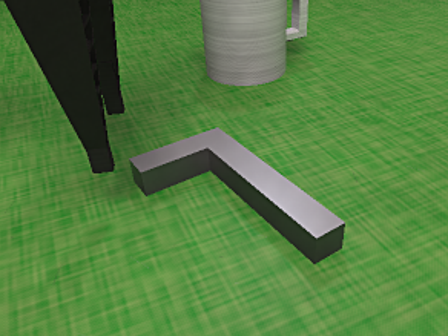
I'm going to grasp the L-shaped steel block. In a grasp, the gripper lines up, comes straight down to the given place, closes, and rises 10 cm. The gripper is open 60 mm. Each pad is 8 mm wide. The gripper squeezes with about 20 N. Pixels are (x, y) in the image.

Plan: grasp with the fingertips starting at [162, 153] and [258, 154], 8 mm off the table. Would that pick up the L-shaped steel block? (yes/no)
no
